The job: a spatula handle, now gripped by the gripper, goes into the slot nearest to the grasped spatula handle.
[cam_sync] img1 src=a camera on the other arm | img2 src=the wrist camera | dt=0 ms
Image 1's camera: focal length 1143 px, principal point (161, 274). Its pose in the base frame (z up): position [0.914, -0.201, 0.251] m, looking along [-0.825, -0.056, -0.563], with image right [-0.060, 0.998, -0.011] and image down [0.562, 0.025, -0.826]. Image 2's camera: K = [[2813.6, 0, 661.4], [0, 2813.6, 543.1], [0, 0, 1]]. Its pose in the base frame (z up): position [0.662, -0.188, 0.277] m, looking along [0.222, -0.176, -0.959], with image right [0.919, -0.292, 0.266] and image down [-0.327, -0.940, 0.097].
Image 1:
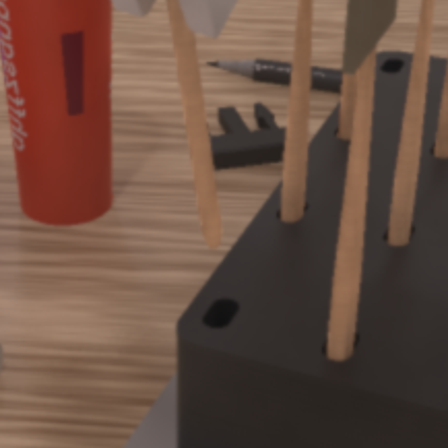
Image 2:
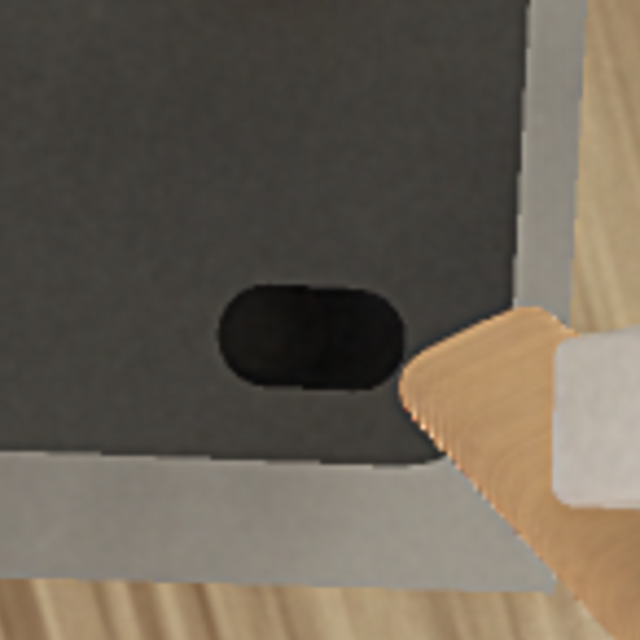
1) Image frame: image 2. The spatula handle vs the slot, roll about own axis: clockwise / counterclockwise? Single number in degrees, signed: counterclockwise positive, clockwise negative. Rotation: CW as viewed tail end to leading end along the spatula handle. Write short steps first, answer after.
Across its leading end, its midline runs from (422, 375) to (514, 331)
Matched to the slot, that would run from (418, 350) to (518, 355)
So it's rolled about 29° counterclockwise
So: 29
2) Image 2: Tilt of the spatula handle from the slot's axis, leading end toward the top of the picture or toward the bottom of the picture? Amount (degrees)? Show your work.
Leading end at (468, 353)
10 mm back along its center line: (503, 384)
If it were straight, that would be at (503, 358)
The difference has a component of 25.9 px toward the bottom of the picture
At about 17.43 px/mm, that's 25.9 / 17.43 = 1.5 mm
Its tail end leans asin(1.5 / 10) = 9° that way, so its leading end points toward the top of the picture
So: 9 degrees up
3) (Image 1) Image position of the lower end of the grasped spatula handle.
(213, 241)
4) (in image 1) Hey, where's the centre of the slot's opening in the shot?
(221, 313)
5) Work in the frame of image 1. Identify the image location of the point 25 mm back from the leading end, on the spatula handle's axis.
(198, 143)
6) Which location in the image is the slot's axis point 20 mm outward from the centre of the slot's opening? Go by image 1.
(222, 244)
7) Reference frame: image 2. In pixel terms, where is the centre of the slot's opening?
(312, 337)
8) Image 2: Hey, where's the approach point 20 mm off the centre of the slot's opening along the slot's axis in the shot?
(360, 346)
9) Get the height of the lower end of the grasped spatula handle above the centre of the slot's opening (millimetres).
24.2
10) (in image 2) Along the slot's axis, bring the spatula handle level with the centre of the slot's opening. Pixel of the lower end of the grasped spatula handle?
(398, 341)
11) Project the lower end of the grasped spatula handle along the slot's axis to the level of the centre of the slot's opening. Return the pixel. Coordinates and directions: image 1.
(212, 326)
